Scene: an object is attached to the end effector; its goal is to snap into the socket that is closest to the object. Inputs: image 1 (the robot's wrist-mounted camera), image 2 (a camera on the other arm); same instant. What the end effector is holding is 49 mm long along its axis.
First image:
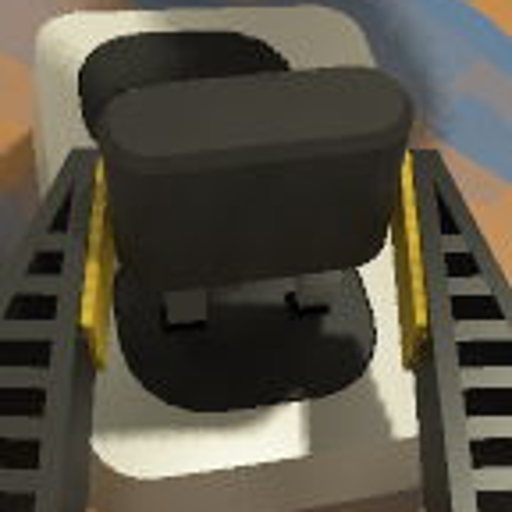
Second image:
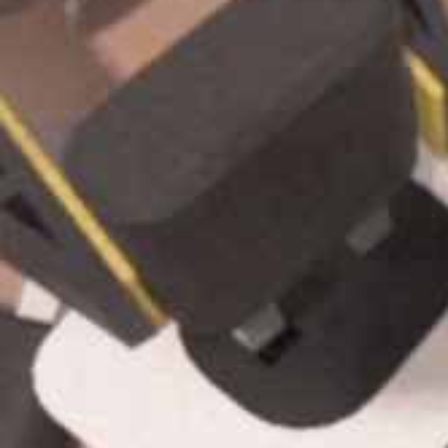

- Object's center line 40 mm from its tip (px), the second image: (252, 122)
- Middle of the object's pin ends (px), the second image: (315, 282)
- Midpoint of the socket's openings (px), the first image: (245, 310)
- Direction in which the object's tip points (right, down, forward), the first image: [-0.09, 0.62, 0.78]
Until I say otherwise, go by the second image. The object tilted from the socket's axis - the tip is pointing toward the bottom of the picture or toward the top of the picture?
Down
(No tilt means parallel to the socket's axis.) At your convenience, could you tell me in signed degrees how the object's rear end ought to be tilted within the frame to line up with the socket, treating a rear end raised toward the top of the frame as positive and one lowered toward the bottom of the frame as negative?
-5°
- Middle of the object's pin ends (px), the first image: (250, 304)
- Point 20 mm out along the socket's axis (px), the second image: (278, 230)
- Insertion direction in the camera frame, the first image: [-0.23, 0.61, 0.76]
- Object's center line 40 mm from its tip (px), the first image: (256, 155)
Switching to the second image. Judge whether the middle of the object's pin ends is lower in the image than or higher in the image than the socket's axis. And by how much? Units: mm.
0 mm
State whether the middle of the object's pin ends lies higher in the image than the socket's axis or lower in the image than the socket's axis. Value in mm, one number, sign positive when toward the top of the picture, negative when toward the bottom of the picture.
0
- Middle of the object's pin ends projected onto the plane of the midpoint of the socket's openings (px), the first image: (248, 310)
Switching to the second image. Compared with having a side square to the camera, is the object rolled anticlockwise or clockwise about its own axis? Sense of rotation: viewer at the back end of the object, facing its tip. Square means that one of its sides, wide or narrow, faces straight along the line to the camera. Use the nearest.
Anticlockwise
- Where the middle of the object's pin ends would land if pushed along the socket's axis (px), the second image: (319, 287)
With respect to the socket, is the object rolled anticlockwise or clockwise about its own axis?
Clockwise
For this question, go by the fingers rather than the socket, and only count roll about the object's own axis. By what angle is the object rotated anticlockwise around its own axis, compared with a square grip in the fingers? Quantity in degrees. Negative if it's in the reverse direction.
10
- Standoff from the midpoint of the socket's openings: 2 mm
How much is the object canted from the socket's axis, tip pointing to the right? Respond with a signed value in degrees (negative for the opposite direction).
-6
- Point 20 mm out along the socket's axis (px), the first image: (266, 246)
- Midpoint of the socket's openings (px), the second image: (321, 285)
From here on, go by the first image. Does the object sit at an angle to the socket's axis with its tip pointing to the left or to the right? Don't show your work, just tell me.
Right
